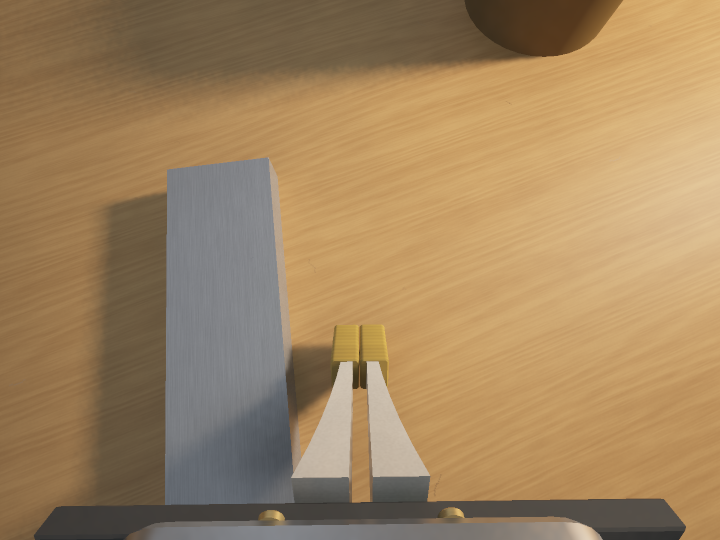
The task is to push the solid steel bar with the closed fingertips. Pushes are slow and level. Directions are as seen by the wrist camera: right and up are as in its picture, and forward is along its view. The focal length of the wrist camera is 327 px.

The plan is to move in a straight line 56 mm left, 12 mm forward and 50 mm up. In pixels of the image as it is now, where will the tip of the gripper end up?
(231, 219)

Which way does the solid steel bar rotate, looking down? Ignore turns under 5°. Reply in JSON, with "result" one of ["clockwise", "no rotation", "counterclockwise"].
{"result": "counterclockwise"}
